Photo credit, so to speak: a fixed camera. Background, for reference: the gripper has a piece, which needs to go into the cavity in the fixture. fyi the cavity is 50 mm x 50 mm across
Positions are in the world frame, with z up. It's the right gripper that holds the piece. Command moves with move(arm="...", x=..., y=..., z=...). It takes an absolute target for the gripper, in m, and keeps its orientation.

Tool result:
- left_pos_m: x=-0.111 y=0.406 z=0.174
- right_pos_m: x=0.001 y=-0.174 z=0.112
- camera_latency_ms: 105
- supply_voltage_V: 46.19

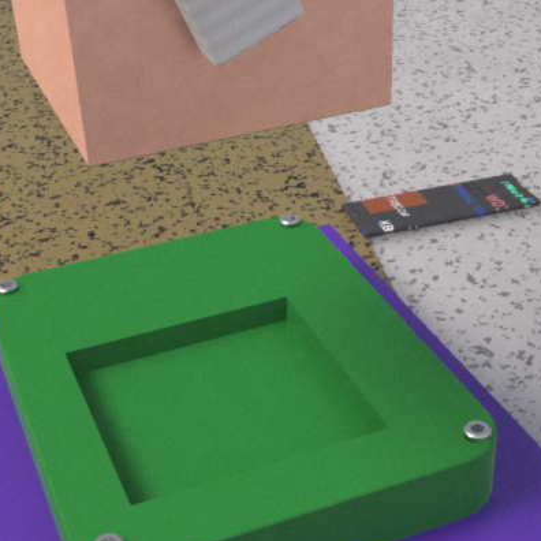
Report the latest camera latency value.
105 ms
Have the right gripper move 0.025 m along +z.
move(arm="right", x=0.001, y=-0.174, z=0.137)
